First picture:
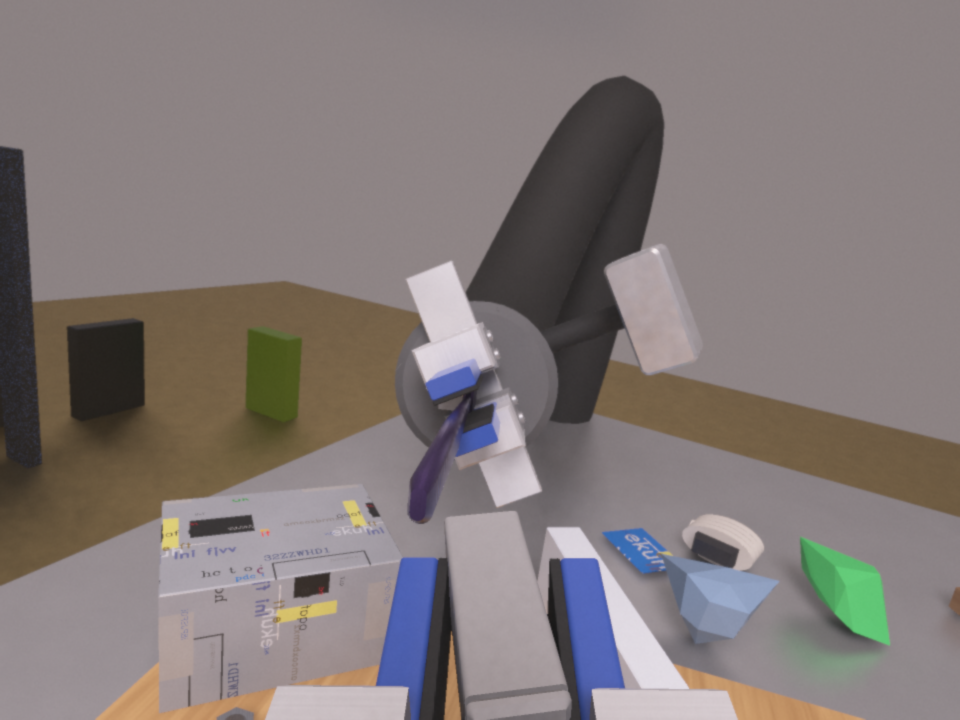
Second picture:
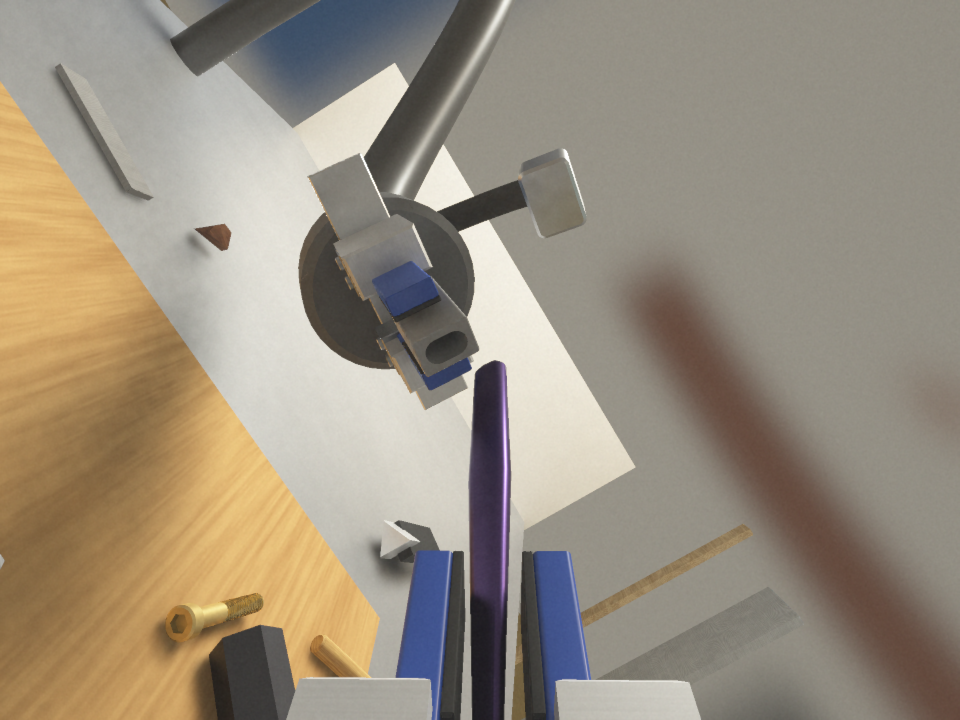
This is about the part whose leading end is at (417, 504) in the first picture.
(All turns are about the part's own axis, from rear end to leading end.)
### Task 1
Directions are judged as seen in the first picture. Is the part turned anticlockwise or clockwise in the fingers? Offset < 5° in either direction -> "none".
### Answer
Clockwise
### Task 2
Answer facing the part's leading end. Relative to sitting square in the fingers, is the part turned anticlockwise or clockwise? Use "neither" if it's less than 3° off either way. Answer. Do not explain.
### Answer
Clockwise
